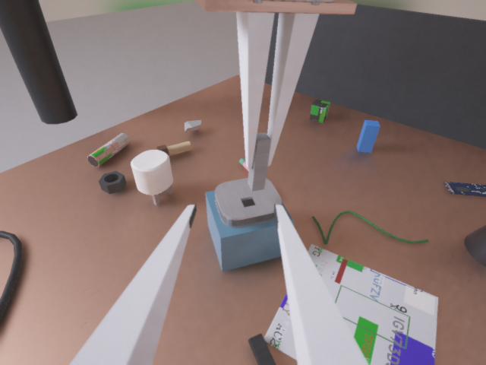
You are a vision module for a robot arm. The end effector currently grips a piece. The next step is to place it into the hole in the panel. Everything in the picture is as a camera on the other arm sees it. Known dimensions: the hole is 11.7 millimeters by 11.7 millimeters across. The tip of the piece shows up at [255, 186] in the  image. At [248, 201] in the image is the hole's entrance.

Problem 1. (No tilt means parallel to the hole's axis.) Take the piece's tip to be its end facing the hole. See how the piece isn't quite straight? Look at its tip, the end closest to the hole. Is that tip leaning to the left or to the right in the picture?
Left

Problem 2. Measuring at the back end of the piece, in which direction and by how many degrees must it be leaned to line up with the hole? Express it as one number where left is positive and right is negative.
+3°

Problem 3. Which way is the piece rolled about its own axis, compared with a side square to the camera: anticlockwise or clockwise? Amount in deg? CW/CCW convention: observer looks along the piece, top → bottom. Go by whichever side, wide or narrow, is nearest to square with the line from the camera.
Can't tell exactly from this view: probably between 9 degrees anticlockwise and 37 degrees anticlockwise. I'd look again from closer, or from another side.

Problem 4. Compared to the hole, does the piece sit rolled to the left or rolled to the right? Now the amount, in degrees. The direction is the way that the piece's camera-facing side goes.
Can't tell exactly from this view: probably between 10 degrees left and 18 degrees right. A closer look or another angle would help.

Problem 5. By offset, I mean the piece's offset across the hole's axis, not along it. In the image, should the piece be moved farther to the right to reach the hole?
No
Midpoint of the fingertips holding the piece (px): [258, 166]
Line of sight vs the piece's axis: 50 degrees
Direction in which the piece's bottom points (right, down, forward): [-0.07, 0.77, 0.63]
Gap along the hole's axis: 17 mm
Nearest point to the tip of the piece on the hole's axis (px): [249, 187]
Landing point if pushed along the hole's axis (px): [254, 201]
